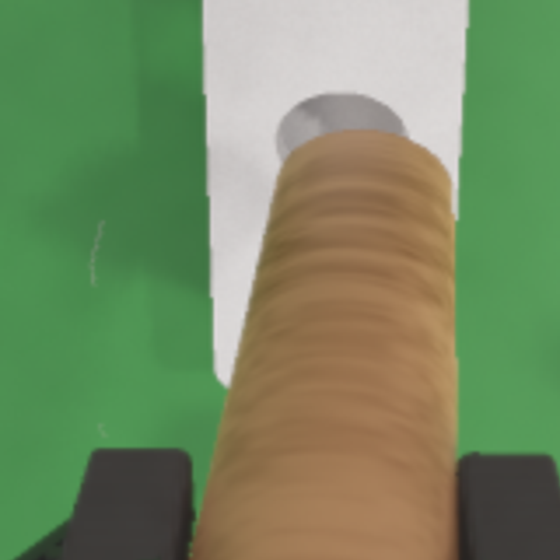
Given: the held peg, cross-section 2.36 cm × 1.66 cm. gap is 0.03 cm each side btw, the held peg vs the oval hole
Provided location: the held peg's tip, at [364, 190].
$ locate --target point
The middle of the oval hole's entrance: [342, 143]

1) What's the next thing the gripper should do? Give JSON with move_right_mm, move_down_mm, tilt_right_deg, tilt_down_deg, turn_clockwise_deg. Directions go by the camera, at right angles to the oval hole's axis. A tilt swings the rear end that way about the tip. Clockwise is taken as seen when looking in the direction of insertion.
{"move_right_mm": -2.4, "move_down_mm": 3.0, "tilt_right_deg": 4, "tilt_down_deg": -15, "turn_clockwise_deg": 0}
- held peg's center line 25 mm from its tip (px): [354, 286]
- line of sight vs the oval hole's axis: 8°
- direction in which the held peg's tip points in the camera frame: [0.03, -0.68, 0.74]
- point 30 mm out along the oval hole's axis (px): [344, 171]
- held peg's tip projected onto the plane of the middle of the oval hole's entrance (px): [355, 125]
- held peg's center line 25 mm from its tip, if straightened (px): [370, 230]
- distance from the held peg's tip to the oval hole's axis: 3.8 mm
